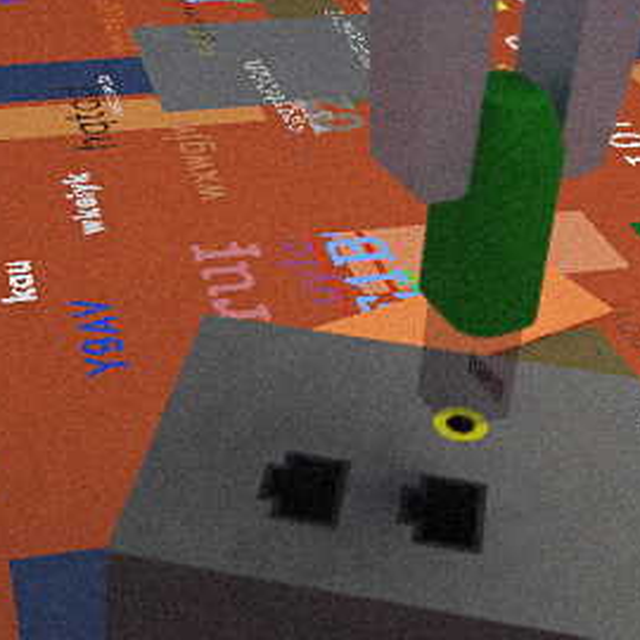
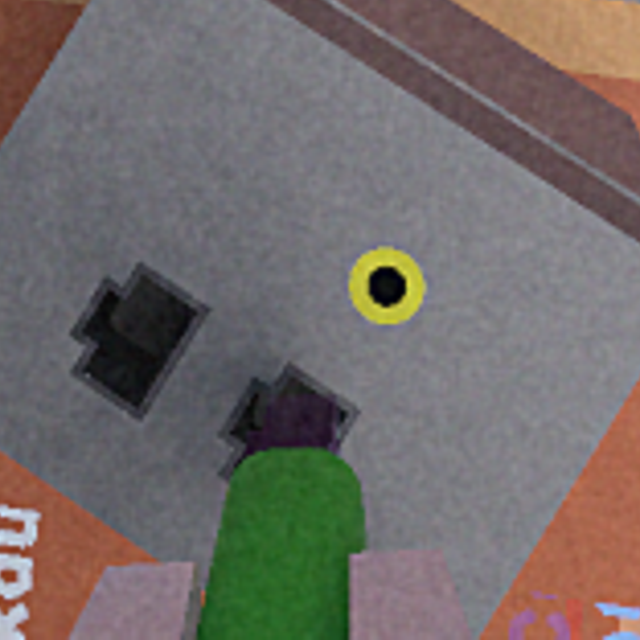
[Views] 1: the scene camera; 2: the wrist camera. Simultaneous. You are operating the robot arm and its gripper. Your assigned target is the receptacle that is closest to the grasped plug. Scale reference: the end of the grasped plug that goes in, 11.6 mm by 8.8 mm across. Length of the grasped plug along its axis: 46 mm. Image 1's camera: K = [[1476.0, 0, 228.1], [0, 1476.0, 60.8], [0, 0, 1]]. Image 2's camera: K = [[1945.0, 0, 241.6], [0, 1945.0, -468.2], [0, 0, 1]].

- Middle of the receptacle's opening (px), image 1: [450, 512]
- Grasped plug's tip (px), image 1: [462, 396]
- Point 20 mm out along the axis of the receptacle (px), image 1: [464, 387]
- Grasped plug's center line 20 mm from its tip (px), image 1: [481, 270]
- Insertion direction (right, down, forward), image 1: [-0.03, 0.92, 0.40]
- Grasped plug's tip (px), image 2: [308, 453]
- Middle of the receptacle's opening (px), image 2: [289, 442]
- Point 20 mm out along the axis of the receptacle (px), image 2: [275, 528]
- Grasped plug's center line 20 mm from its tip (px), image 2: [294, 558]
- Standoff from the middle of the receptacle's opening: 14.6 mm
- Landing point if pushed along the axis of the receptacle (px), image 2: [316, 396]
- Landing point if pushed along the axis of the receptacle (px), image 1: [452, 485]
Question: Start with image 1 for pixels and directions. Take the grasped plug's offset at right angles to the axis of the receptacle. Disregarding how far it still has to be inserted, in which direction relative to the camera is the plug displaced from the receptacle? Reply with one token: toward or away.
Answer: away
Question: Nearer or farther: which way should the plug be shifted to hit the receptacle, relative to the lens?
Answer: Nearer
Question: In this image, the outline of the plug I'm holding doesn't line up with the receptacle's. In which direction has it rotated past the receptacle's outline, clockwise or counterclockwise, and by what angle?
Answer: Counterclockwise, 37°.
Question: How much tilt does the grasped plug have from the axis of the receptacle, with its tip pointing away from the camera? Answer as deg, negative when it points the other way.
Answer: 2
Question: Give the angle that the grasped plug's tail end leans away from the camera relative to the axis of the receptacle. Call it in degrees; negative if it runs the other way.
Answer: -2
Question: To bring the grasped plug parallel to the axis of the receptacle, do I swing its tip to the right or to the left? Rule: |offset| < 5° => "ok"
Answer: ok
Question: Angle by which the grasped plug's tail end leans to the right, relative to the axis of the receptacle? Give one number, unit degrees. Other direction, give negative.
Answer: 1
